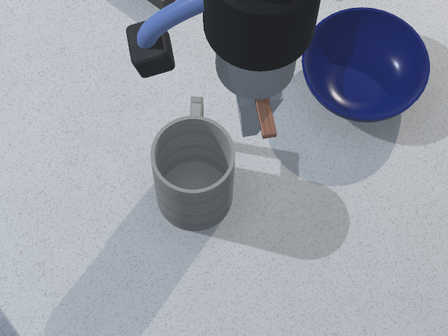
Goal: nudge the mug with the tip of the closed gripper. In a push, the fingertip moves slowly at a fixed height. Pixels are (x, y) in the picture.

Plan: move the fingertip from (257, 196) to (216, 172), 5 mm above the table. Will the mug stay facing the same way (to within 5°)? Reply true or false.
false
